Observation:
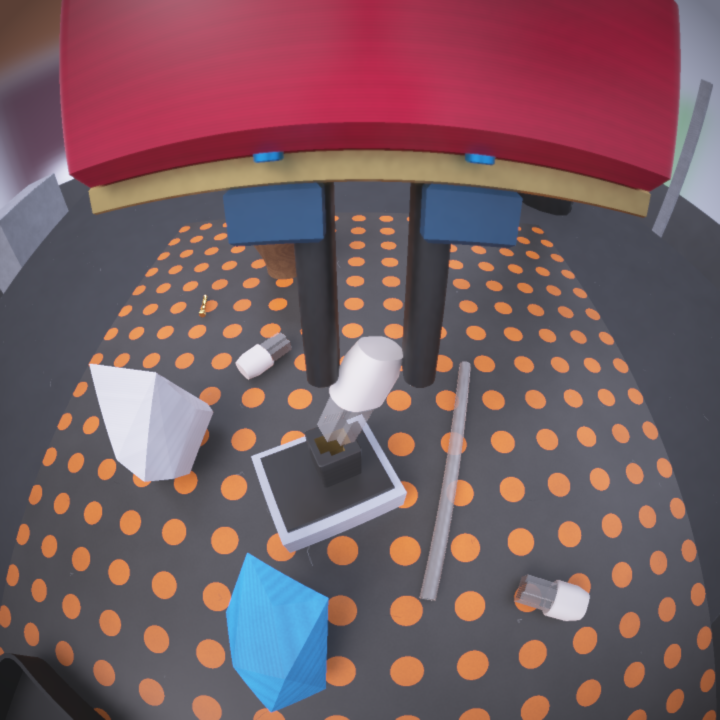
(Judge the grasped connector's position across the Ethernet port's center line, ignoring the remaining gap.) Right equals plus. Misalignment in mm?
2.4 mm

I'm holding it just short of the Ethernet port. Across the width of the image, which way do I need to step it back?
To the left.

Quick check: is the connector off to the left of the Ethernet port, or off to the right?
It's off to the right.

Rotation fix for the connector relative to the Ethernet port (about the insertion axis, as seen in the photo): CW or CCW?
CW

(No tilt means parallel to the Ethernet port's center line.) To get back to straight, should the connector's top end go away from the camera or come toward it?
Toward

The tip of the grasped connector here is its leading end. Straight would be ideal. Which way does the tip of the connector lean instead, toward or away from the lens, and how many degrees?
Toward the lens, 8°

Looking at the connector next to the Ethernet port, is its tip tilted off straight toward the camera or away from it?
Its tip is tilted off toward the camera.

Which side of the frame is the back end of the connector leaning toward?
Right

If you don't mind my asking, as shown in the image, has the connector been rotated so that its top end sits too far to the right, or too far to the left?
Its top end sits 24° too far to the right.

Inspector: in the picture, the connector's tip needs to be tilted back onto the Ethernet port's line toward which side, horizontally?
Right

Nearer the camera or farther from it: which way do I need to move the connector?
Farther from it.
